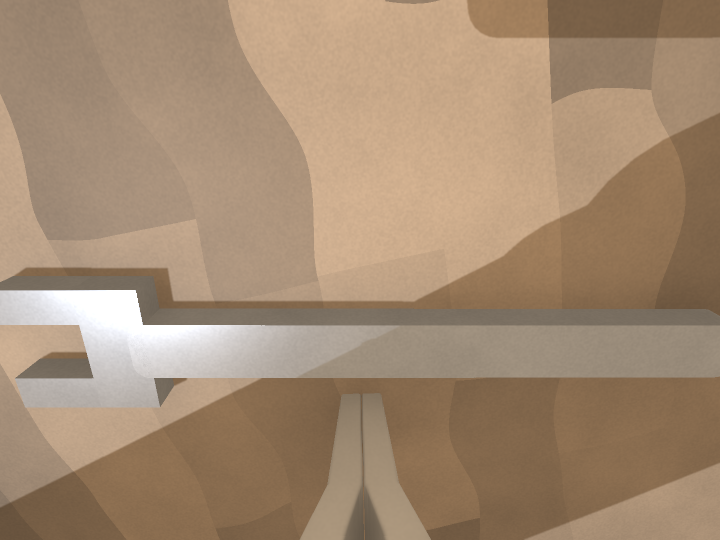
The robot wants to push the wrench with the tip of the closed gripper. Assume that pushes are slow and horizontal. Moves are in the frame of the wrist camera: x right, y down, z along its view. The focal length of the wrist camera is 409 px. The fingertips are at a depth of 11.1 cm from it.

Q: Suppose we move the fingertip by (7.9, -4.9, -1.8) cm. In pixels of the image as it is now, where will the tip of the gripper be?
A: (708, 240)

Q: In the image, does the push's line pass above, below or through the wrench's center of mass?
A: Below it

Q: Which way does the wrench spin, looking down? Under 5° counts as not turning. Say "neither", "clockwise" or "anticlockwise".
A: anticlockwise

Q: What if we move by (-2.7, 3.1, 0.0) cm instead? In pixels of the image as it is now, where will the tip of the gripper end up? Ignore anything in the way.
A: (263, 539)
